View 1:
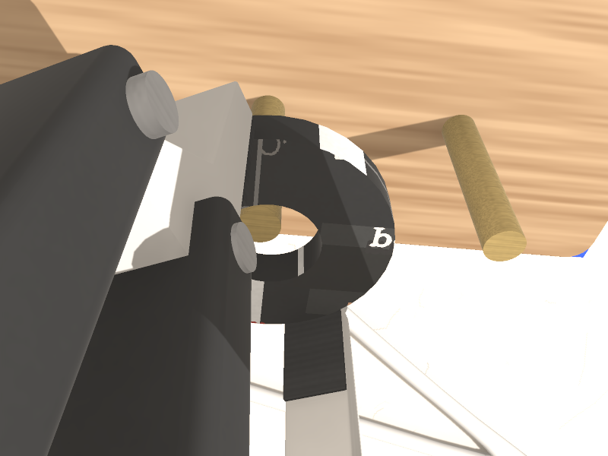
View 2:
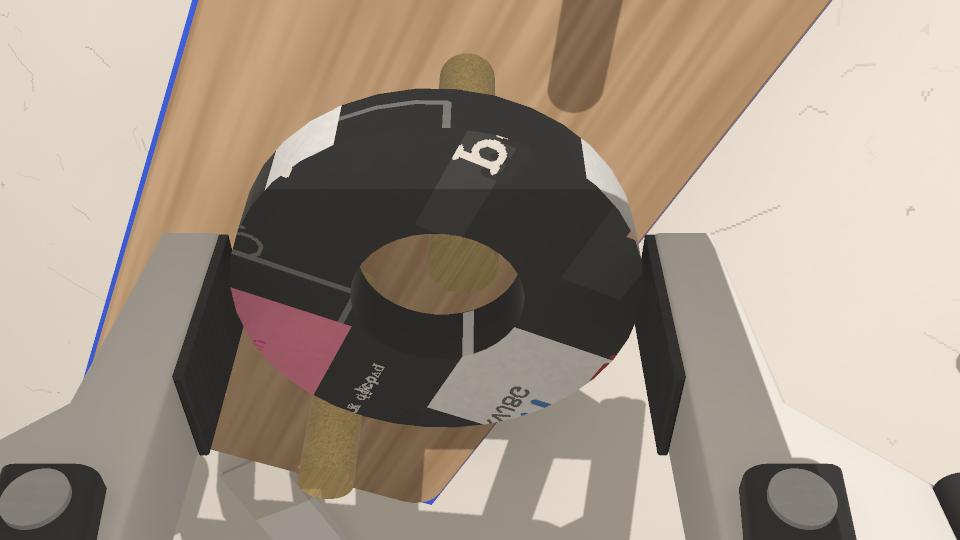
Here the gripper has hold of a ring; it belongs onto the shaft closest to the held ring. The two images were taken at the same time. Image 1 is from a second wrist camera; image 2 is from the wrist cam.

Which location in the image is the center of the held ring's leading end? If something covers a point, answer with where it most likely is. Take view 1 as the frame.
[269, 218]
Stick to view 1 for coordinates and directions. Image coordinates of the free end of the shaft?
[259, 226]
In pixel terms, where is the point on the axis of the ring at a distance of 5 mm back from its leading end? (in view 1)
[268, 239]
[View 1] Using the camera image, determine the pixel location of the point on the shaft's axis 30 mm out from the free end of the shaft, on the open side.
[247, 377]
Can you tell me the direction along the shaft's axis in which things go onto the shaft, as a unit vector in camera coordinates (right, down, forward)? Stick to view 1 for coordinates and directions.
[0.00, -0.67, 0.74]
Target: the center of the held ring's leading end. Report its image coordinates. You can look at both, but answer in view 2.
[439, 256]
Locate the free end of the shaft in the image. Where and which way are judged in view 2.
[462, 267]
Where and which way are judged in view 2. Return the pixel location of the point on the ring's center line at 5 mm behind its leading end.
[438, 289]
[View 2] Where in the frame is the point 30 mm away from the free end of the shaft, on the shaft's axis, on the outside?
[457, 513]
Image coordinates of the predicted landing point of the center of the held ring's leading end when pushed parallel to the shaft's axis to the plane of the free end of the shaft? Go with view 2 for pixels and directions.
[440, 246]
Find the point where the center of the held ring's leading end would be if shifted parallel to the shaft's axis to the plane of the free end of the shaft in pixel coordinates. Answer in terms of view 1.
[270, 212]
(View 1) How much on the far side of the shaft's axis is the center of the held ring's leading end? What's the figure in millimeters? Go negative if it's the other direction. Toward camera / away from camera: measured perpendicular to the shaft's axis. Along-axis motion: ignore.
-3.3
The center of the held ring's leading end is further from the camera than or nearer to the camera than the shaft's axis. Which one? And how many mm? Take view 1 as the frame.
3.3 mm nearer
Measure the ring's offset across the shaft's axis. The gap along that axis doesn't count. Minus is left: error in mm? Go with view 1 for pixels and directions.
1.7 mm
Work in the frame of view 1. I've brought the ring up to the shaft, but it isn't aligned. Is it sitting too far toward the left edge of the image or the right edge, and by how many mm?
The right edge, 1.7 mm
